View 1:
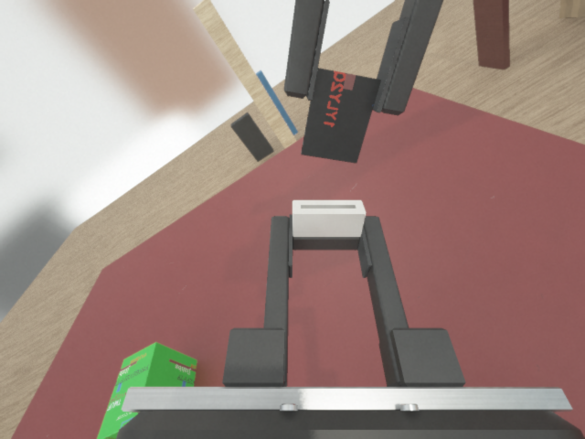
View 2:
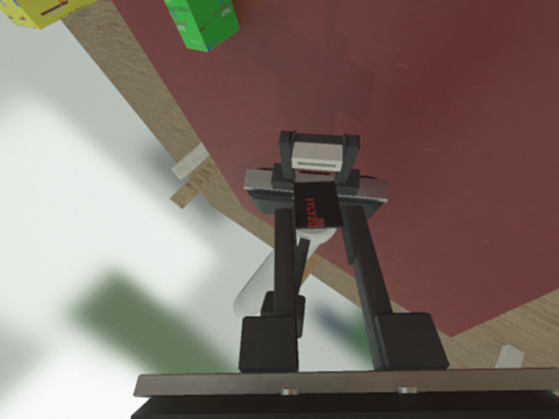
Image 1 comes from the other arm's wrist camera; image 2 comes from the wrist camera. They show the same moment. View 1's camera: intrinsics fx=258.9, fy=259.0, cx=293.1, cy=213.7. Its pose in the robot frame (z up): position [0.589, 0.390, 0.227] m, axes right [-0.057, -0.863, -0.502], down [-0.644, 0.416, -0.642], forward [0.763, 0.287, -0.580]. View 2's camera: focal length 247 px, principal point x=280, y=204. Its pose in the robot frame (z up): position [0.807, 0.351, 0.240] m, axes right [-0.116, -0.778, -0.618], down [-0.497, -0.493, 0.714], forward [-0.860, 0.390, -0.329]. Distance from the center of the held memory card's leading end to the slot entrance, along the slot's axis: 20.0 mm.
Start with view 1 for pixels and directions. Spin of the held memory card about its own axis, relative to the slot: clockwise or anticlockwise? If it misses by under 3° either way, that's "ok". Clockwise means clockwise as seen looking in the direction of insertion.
ok
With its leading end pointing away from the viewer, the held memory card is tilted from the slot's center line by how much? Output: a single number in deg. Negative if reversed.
-10
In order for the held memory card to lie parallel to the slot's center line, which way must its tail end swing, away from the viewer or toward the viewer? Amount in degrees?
Toward, 10°
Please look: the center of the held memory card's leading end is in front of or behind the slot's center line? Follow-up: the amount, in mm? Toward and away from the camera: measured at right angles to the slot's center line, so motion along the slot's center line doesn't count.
Behind, 7 mm
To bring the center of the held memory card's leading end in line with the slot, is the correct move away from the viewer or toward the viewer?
Toward
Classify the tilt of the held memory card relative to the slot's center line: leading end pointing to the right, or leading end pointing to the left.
Left
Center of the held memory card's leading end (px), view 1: x=328, y=158
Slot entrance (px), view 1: x=328, y=206
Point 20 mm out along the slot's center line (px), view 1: x=332, y=166
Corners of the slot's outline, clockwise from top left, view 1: x=300, y=204, x=355, y=204, x=356, y=208, x=300, y=208
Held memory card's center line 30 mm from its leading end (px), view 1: x=347, y=79
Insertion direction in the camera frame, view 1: [0.00, 0.78, 0.62]
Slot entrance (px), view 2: x=316, y=164
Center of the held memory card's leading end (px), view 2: x=313, y=182
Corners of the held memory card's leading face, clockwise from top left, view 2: x=293, y=182, x=334, y=180, x=333, y=183, x=293, y=184
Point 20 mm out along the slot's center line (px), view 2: x=314, y=189
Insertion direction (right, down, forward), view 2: [0.14, -0.85, 0.50]
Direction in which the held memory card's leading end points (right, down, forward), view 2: [-0.01, -0.77, 0.64]
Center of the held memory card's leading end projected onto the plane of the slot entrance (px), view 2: x=316, y=156
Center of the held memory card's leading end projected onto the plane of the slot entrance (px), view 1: x=325, y=197
